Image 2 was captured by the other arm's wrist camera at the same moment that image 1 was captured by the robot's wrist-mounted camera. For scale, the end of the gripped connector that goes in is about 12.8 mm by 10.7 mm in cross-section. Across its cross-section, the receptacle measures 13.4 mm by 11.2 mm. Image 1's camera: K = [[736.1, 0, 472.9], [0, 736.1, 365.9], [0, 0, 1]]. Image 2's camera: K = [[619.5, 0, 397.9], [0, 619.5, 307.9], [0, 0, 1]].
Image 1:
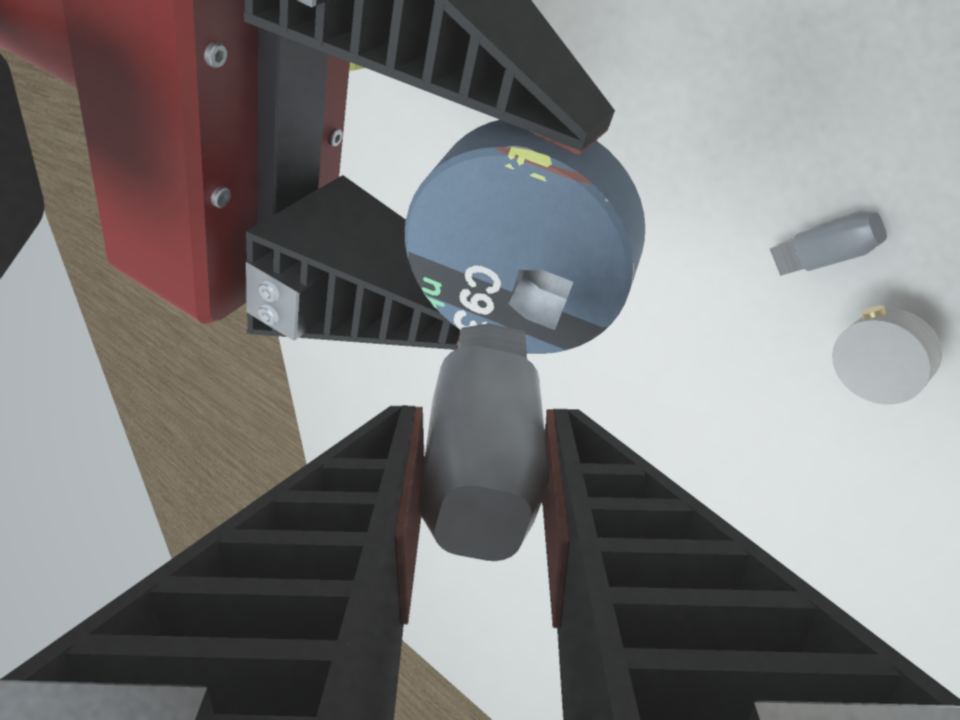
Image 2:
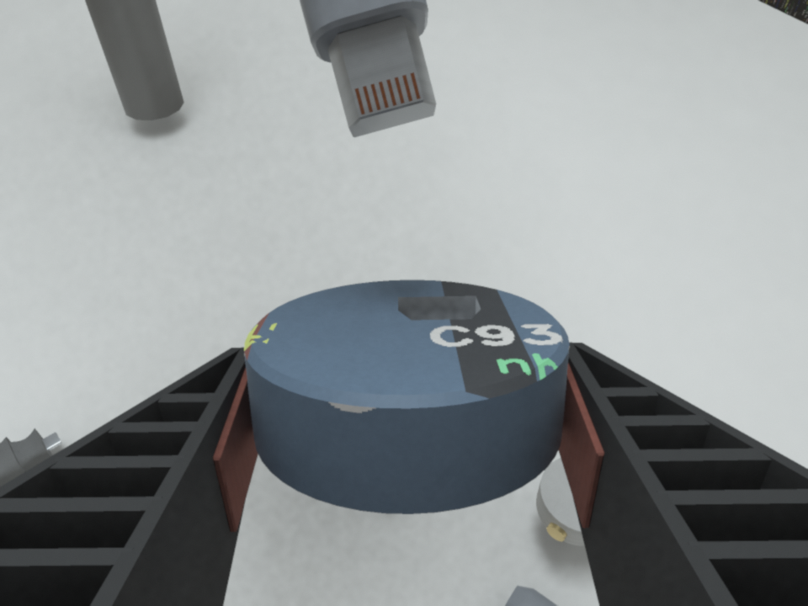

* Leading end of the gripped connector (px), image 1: [485, 355]
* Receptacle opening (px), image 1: [538, 296]
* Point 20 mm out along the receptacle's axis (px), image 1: [510, 355]
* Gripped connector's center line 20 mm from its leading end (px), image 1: [484, 422]
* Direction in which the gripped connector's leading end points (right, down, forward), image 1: [0.02, -0.51, 0.86]
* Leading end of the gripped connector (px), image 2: [393, 119]
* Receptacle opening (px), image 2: [439, 307]
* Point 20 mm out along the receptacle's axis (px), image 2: [439, 184]
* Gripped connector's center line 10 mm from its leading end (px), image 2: [374, 49]
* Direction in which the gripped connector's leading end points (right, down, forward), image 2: [0.26, 0.96, 0.07]
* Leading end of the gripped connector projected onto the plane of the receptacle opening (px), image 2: [397, 315]
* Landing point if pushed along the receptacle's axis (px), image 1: [532, 265]
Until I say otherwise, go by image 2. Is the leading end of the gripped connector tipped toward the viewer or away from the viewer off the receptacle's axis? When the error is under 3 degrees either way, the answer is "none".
Toward
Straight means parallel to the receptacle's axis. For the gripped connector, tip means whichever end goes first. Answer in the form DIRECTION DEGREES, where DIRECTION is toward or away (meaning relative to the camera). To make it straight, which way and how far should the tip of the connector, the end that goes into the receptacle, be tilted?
away 15
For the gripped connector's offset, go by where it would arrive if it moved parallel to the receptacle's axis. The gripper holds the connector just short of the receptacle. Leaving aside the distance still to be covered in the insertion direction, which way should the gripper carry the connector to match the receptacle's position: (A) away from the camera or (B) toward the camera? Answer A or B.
A
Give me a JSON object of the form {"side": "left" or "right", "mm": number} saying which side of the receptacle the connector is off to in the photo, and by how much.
{"side": "left", "mm": 7}
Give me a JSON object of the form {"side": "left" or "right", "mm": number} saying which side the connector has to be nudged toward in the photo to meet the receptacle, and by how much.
{"side": "right", "mm": 7}
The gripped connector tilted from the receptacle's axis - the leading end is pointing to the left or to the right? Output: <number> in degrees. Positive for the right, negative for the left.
14
